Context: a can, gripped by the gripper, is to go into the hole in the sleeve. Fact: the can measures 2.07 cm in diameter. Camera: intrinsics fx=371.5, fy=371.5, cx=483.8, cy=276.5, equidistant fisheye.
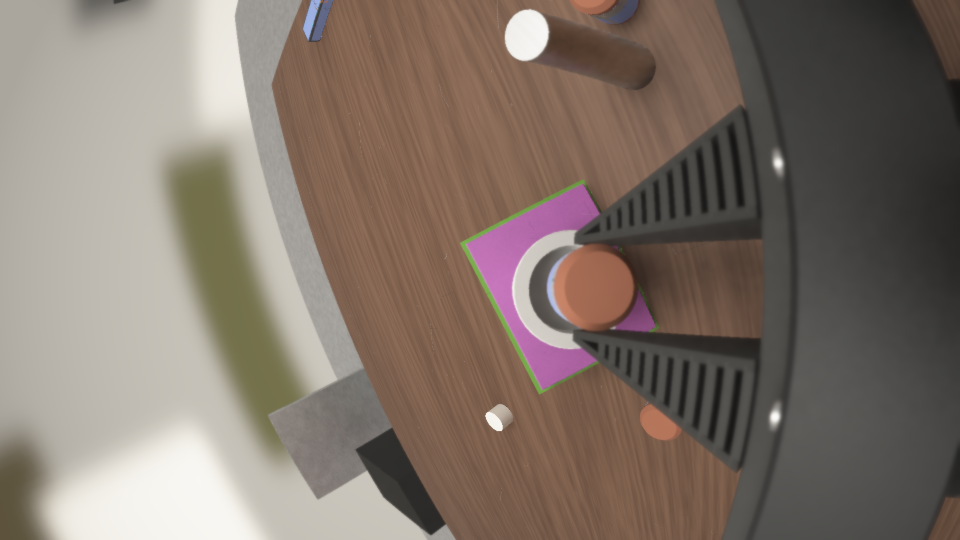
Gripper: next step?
It's lined up and straight, so push it straight in.
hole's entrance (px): (572, 289)
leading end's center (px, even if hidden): (581, 287)
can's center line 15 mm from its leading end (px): (593, 287)
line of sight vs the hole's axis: 10°
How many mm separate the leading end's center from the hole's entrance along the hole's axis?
Hard to tell from nearly end-on: roughly 9 to 22 mm. A look from the side would help.
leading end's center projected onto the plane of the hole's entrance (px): (572, 287)
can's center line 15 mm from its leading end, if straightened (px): (593, 287)
